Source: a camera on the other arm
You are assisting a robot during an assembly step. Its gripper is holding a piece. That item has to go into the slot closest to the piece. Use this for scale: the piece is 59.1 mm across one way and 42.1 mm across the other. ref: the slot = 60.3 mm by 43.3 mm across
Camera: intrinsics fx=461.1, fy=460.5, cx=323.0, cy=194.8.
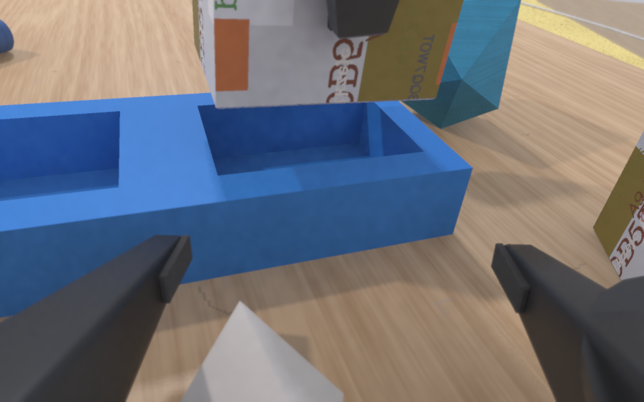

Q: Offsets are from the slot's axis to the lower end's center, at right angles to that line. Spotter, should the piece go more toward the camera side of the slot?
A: No

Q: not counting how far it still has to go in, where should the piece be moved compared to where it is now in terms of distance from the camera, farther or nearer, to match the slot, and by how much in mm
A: farther, 1 mm

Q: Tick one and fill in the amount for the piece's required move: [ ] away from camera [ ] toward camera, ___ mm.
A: Away from camera, 1 mm

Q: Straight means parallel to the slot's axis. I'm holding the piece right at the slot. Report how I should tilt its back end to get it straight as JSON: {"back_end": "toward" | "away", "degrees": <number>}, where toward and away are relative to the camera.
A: {"back_end": "away", "degrees": 2}

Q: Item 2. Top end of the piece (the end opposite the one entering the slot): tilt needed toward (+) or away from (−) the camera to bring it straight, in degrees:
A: -2°

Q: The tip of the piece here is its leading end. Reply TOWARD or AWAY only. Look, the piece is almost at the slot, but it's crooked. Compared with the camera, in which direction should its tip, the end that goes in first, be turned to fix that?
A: TOWARD

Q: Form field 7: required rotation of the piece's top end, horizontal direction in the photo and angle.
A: Left, 2°

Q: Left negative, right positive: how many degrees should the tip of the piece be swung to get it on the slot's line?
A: 2°

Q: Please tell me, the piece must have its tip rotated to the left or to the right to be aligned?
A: To the right.
